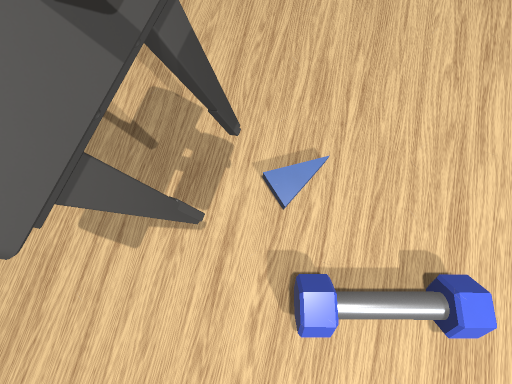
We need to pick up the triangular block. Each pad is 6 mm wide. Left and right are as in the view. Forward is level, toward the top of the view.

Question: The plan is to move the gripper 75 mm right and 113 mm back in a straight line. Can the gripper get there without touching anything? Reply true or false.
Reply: true
